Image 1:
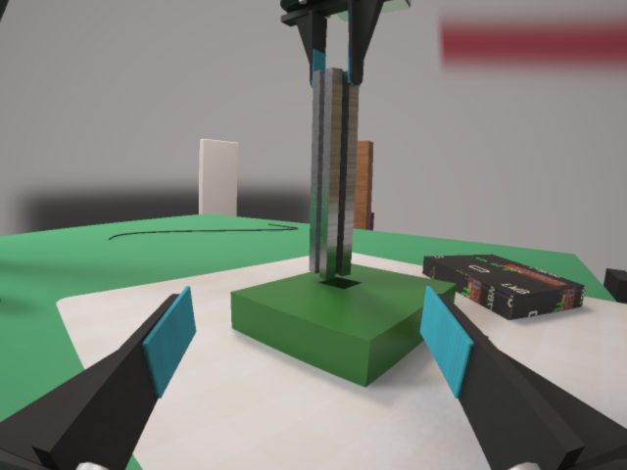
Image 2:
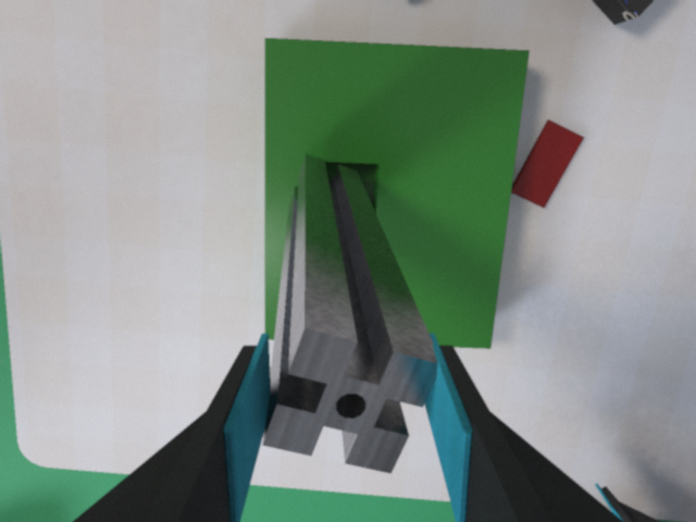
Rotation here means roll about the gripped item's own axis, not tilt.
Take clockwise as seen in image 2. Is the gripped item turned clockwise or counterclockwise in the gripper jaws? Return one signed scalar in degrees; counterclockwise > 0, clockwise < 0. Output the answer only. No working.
-19
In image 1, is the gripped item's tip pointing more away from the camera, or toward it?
Away
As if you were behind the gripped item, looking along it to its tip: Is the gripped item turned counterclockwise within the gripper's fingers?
No
